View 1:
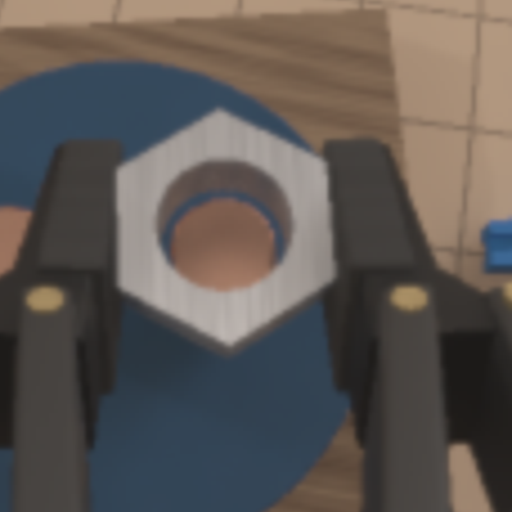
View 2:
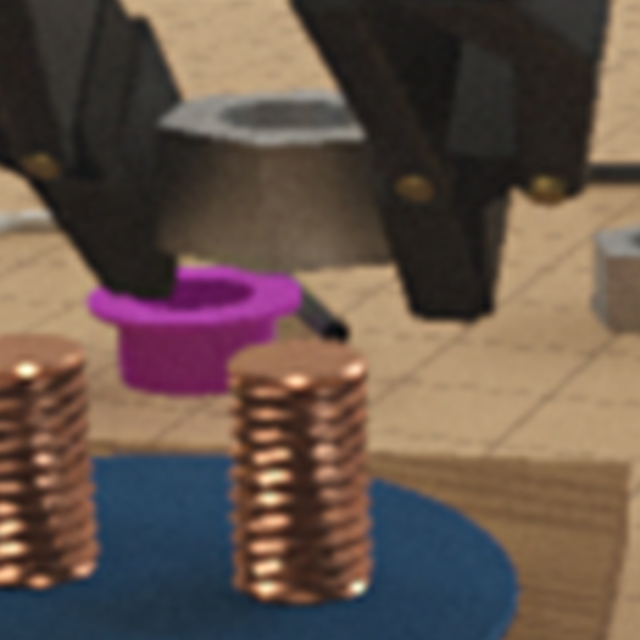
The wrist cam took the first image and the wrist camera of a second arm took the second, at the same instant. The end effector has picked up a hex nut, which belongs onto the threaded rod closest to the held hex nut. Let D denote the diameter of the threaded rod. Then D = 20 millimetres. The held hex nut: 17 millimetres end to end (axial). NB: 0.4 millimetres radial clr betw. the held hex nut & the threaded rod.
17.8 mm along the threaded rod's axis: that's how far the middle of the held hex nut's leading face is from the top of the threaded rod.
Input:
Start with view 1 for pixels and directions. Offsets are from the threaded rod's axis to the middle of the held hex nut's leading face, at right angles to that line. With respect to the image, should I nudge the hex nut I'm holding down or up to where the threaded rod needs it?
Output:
up
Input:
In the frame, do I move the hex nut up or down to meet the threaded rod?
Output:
up
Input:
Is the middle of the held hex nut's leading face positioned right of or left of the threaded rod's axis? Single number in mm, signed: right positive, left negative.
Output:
0.4
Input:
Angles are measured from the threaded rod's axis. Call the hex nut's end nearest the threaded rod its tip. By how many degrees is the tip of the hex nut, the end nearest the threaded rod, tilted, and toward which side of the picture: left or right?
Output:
2° to the left
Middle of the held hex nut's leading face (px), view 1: (222, 249)
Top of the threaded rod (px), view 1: (223, 248)
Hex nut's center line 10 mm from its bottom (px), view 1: (223, 234)
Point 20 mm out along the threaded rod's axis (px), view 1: (220, 221)
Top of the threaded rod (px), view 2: (297, 358)
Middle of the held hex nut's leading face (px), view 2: (289, 241)
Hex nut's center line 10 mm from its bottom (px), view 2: (291, 167)
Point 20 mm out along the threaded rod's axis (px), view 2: (294, 217)
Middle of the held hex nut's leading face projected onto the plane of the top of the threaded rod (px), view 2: (292, 368)
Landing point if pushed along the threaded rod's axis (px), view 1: (225, 271)
